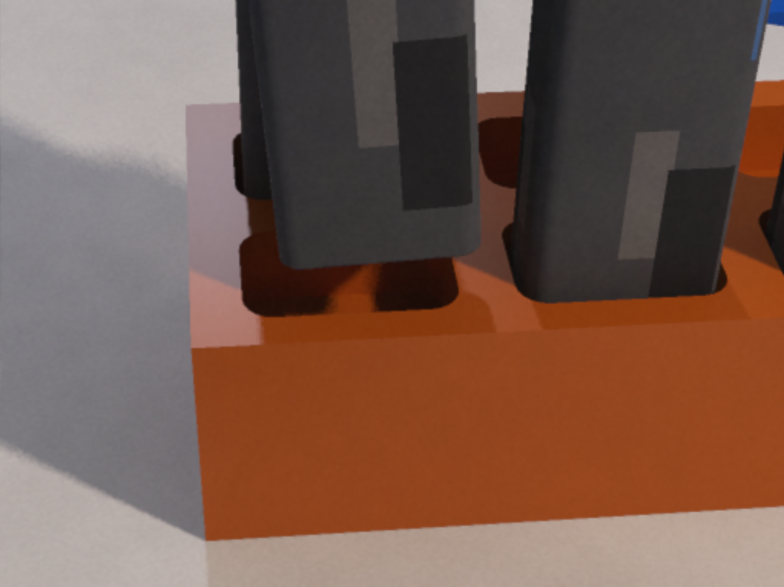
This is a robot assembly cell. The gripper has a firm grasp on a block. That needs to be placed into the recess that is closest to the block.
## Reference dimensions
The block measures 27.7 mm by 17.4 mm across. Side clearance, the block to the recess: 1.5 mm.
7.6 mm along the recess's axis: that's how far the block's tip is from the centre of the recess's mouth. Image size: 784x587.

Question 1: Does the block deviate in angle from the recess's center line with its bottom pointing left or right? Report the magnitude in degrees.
right, 5°
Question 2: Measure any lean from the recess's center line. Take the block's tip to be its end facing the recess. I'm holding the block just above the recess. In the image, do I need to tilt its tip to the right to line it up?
No
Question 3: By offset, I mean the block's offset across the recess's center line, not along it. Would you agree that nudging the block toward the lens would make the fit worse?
Yes
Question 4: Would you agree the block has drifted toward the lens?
Yes
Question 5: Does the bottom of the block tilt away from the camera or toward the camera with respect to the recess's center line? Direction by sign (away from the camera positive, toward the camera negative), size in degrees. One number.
-2
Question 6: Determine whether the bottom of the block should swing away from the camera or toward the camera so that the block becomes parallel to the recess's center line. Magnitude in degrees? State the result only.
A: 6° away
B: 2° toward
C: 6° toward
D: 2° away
D
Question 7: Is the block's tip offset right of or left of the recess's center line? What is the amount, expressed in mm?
right, 4 mm
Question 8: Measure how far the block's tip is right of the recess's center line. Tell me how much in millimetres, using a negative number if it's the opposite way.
4
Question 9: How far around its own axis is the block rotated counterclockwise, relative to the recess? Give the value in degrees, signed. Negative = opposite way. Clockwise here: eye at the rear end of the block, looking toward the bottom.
-3
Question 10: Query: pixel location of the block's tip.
(378, 230)
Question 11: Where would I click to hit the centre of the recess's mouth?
(347, 269)
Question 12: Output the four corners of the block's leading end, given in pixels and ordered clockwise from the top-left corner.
(284, 207), (466, 192), (477, 254), (285, 270)
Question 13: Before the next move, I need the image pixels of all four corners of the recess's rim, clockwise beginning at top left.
(237, 232), (443, 222), (463, 307), (243, 319)
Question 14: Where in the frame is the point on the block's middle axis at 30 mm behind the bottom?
(363, 35)
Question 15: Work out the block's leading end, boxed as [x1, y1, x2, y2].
[284, 192, 477, 270]
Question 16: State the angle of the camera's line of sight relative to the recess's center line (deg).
53°
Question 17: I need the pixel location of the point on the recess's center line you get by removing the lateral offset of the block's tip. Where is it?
(347, 225)
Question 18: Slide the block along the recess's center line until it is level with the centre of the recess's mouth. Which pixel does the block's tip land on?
(377, 273)
